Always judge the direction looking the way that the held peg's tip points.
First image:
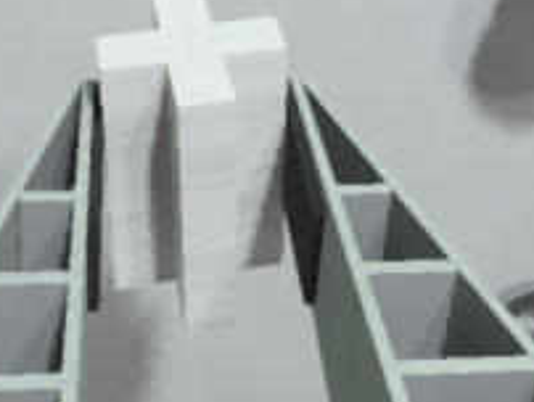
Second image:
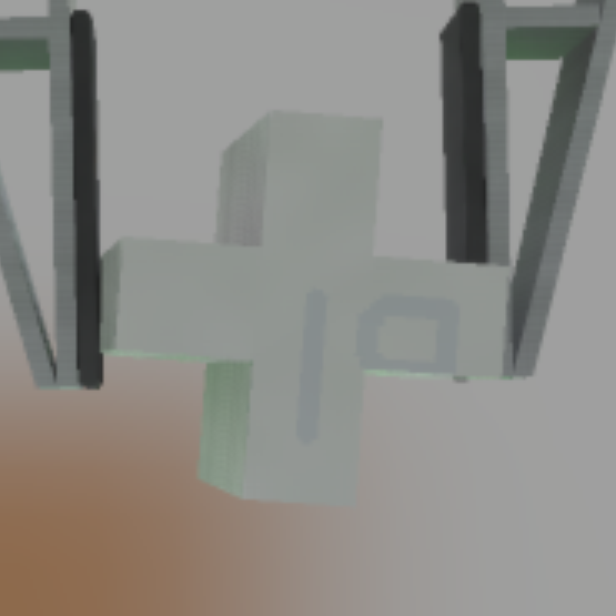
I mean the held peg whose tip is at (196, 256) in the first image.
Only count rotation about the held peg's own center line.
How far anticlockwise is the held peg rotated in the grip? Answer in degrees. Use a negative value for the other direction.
6
